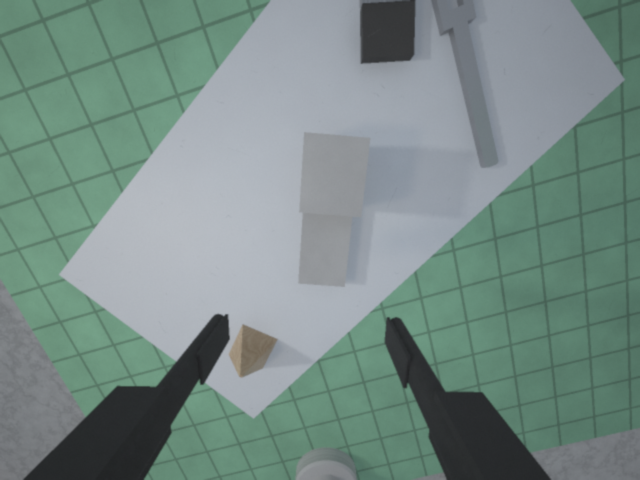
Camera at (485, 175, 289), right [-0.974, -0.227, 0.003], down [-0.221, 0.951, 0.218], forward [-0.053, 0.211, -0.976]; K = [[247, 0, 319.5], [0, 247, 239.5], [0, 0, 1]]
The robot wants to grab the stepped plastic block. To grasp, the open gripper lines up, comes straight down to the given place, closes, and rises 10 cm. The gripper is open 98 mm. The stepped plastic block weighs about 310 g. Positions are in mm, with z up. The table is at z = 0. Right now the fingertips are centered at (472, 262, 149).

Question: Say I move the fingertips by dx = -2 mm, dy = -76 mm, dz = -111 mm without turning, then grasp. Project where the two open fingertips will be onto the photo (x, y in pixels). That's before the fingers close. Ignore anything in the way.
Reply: (282, 198) and (380, 200)

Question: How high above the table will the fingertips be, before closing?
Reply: 37 mm

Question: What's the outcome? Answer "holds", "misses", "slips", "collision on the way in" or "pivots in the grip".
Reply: holds
